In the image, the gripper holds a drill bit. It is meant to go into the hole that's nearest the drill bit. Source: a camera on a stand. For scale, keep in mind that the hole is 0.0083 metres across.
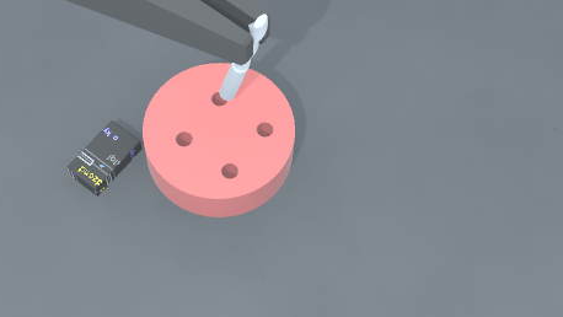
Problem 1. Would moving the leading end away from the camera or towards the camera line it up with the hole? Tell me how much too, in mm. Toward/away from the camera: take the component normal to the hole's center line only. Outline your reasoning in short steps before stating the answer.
Leading end at (227, 93), hole at (219, 98)
Gap along the axis ≈ 10.7 mm
Pushed straight in, it lands at (227, 103)
Its miss has a component of 5.2 px towards the camera
Scale that way ≈ 1.7 px/mm
Offset = 5.2 / 1.7 = 3.1 mm
Answer: Away, 3.1 mm
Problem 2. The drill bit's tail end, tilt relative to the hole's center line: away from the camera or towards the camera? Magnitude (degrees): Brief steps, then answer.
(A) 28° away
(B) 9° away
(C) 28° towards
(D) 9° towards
Leading end at (227, 93)
50 mm back along its center line: (243, 57)
If it were straight, that would be at (225, 41)
The difference has a component of 15.1 px towards the camera
At about 1.86 px/mm, that's 15.1 / 1.86 = 8.1 mm
Its tail end leans asin(8.1 / 50) = 9° that way, so its leading end points away from the camera
Answer: D
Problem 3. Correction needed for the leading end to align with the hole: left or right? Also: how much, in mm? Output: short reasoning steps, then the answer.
Leading end at (227, 93), hole at (219, 98)
Gap along the axis ≈ 10.7 mm
Pushed straight in, it lands at (227, 103)
Its miss has a component of 7.5 px right
Scale that way ≈ 1.94 px/mm
Offset = 7.5 / 1.94 = 3.9 mm
Answer: Left, 3.9 mm
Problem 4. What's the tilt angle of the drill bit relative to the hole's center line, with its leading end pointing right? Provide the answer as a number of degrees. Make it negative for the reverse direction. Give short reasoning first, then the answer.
Leading end at (227, 93)
50 mm back along its center line: (243, 57)
If it were straight, that would be at (225, 41)
The difference has a component of 17.5 px right
At about 2.17 px/mm, that's 17.5 / 2.17 = 8.1 mm
Its tail end leans asin(8.1 / 50) = 9° that way, so its leading end points left
Answer: -9
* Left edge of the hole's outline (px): (211, 98)
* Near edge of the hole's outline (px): (219, 105)
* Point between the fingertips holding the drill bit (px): (258, 41)
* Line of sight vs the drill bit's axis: 22°
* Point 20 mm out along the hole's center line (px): (218, 79)
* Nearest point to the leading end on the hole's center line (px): (219, 88)
